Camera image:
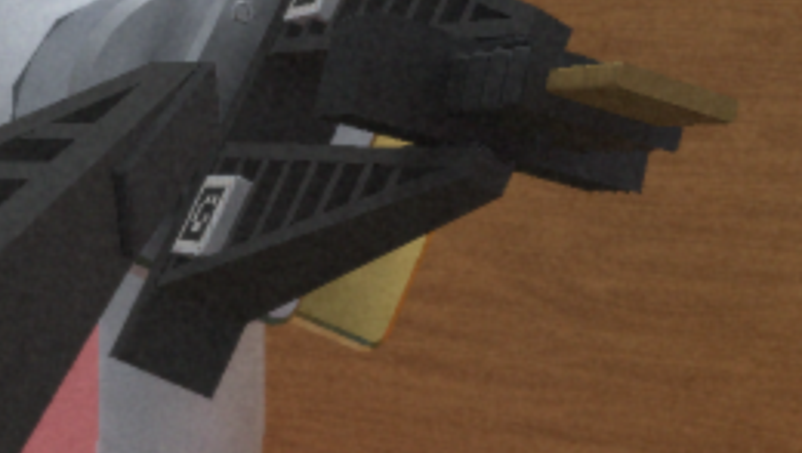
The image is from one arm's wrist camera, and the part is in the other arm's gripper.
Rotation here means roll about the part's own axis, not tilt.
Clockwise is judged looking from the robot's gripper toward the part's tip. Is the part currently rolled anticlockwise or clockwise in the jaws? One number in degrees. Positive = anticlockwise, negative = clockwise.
-13

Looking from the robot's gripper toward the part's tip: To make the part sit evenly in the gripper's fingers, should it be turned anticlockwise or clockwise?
Anticlockwise
